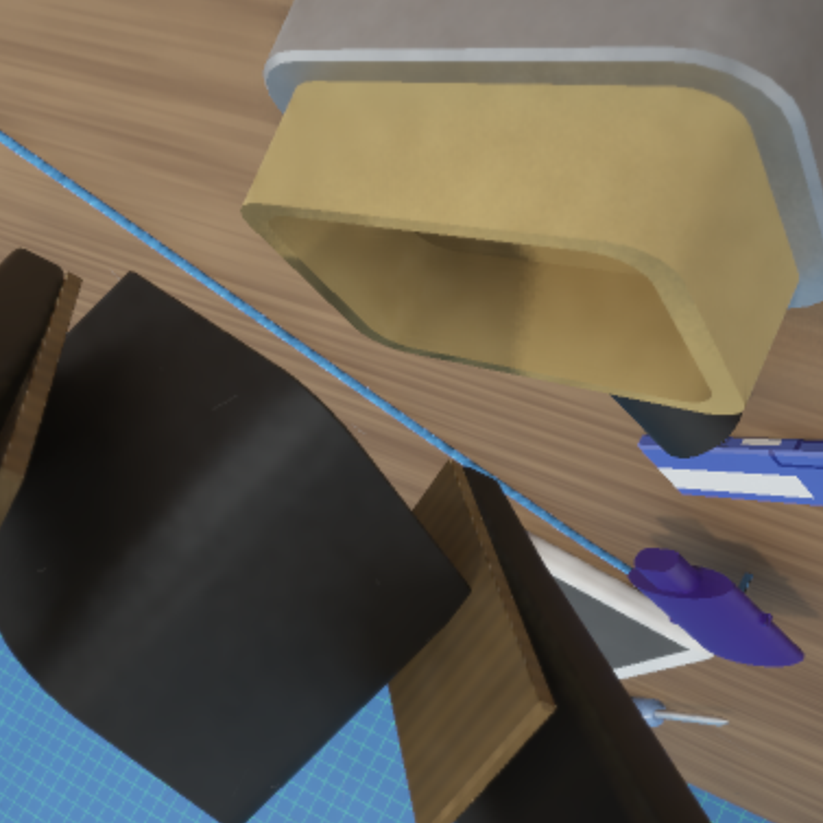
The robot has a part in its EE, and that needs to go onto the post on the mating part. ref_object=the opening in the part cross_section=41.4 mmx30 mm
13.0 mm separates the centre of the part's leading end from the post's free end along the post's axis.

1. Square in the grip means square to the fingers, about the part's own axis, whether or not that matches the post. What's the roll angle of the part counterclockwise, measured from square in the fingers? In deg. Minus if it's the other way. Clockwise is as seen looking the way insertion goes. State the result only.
-22
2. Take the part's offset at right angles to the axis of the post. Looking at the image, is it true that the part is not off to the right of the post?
Yes
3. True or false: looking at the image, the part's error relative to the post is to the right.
False
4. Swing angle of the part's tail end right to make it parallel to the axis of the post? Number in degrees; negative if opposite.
21
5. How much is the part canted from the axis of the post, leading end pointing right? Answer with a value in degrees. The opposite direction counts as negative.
21
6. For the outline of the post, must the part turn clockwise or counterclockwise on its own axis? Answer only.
clockwise
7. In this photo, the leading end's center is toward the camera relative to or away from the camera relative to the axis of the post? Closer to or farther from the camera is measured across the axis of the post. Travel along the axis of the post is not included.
away
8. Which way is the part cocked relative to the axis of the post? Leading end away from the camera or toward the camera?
toward
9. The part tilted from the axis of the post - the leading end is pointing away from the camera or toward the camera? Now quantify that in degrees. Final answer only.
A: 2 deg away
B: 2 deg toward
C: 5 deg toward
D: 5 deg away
B
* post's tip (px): [483, 309]
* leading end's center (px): [292, 425]
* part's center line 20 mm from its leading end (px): [153, 563]
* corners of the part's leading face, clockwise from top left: [114, 257], [321, 392], [494, 617], [274, 446]
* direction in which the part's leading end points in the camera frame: [0.71, -0.70, -0.01]
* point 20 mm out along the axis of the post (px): [391, 517]
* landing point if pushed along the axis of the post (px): [344, 310]
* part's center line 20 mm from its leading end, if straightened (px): [212, 604]
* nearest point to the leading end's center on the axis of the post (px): [423, 444]
